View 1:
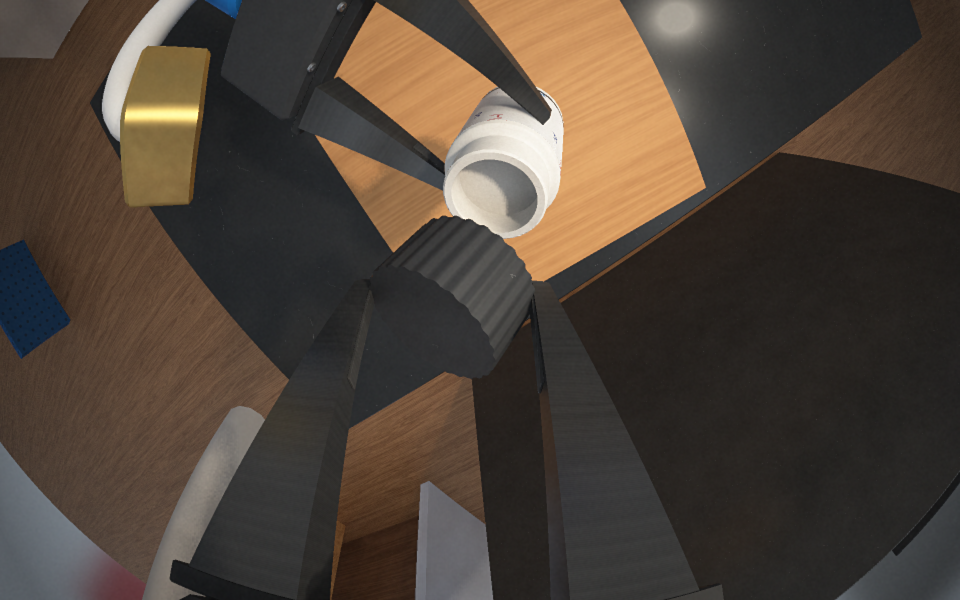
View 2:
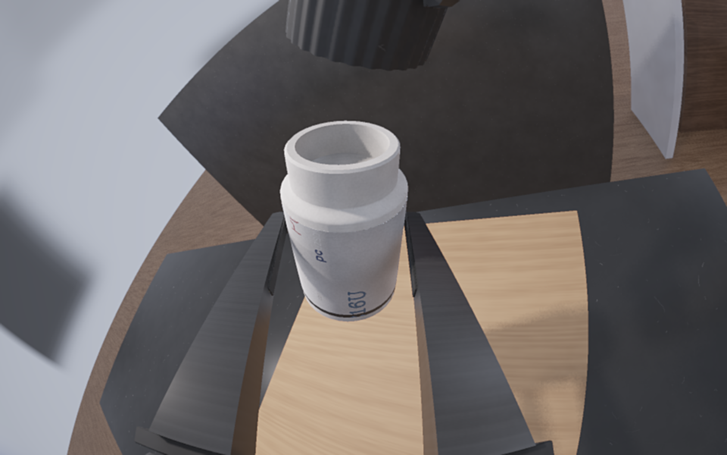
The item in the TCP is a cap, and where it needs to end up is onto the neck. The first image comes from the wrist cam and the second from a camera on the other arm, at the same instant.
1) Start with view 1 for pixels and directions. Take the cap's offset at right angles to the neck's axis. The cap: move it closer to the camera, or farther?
Closer
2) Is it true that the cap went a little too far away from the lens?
Yes
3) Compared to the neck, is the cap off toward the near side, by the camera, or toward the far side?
Toward the far side, 7.0 mm.
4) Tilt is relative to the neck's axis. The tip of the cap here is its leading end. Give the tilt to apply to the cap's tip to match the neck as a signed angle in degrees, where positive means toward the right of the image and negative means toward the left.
-18°
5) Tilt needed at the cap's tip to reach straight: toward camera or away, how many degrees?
Away, 6°
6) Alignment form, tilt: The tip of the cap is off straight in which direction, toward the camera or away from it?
The tip is off straight by 6° toward the camera.
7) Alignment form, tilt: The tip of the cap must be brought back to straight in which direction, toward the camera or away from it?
The tip must be brought back 6° away from the camera.
